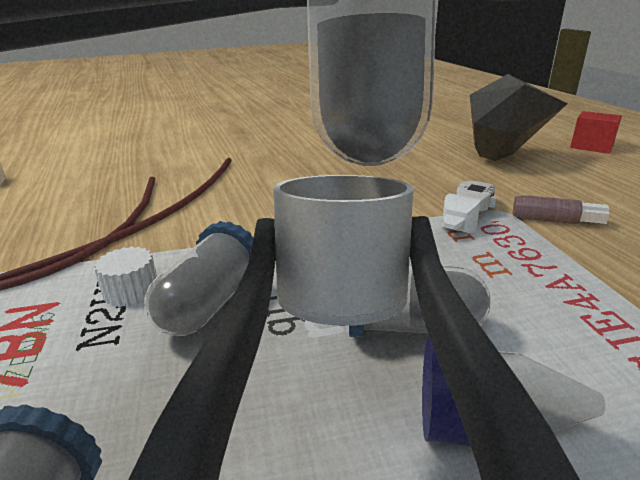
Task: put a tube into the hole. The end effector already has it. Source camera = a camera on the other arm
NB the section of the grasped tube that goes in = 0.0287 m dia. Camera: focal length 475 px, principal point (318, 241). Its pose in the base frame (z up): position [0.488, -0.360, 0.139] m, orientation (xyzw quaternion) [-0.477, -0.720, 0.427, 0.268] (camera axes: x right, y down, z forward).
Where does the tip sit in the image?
(370, 164)
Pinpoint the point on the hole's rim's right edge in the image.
(406, 187)
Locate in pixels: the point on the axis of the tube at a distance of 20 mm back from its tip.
(370, 78)
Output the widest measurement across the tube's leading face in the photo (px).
23 px
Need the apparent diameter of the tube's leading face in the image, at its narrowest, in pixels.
3 px
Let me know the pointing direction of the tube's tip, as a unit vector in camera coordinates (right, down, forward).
[0.03, 0.96, 0.27]
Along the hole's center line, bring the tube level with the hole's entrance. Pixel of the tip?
(370, 184)
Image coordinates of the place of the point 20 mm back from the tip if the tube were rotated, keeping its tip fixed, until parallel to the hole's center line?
(373, 78)
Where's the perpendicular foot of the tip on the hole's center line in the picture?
(343, 166)
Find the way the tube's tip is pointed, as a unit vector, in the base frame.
[0.21, 0.10, -0.97]
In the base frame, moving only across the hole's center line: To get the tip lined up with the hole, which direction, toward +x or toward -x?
+x
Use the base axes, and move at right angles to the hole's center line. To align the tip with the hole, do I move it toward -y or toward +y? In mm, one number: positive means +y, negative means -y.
-5
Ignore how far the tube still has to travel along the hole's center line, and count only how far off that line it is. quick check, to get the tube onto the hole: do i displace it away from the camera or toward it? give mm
toward the camera, 3 mm
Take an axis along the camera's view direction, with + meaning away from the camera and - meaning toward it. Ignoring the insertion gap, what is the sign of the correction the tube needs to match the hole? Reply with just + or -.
-
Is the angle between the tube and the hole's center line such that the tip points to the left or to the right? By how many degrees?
right, 2°
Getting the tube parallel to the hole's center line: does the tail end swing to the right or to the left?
right
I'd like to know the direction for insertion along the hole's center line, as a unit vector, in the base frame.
[0.20, 0.07, -0.98]
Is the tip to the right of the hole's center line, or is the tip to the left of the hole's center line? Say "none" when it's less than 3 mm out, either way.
right
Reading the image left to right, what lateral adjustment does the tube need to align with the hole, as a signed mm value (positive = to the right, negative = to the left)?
-7 mm
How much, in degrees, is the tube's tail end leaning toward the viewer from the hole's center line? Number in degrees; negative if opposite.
-2
